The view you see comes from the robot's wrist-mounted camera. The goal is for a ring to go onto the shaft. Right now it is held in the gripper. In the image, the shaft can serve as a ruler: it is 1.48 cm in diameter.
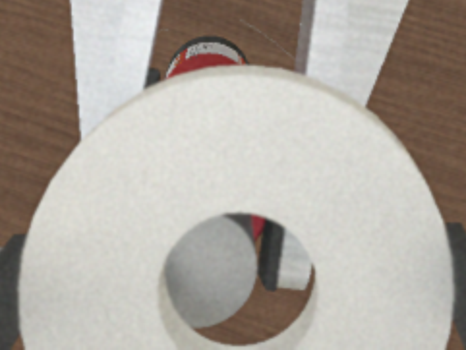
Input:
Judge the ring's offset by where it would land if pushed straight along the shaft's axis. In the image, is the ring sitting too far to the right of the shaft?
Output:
Yes
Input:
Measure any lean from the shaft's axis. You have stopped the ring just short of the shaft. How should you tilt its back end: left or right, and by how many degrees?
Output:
Right, 5°
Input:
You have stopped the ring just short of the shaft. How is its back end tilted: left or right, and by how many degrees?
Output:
Left, 5°
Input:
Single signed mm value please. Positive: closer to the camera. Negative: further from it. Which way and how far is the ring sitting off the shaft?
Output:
1.9
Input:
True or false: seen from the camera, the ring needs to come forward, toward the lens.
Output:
False
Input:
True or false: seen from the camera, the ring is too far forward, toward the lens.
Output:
True
